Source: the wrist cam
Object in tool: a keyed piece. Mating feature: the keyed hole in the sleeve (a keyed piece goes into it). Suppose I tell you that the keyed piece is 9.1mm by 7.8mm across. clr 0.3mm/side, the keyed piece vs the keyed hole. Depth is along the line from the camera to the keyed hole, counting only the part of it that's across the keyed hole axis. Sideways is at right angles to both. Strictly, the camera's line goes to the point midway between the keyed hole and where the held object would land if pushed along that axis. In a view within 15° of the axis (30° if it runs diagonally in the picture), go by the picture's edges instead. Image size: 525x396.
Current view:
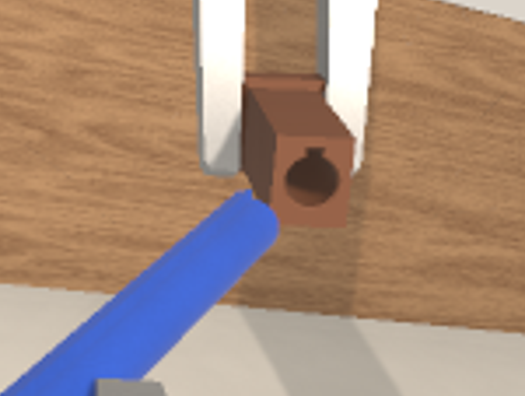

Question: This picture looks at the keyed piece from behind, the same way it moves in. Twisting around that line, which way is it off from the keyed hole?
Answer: Counterclockwise.

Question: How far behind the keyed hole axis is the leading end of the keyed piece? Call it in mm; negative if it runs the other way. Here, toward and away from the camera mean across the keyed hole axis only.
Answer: -8.5

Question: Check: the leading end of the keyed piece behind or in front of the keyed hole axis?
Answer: In front

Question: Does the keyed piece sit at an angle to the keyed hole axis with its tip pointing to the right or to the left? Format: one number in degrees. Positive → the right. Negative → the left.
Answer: 22

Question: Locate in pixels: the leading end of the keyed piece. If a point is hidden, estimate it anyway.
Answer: (251, 225)

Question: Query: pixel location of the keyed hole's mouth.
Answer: (311, 182)

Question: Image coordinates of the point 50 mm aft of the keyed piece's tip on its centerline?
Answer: (109, 360)

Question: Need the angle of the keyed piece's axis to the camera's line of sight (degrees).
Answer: 25°

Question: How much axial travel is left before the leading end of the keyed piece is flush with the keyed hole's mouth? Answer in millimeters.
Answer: 28.6 mm

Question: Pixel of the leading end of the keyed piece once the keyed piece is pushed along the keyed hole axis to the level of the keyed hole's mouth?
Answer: (228, 167)
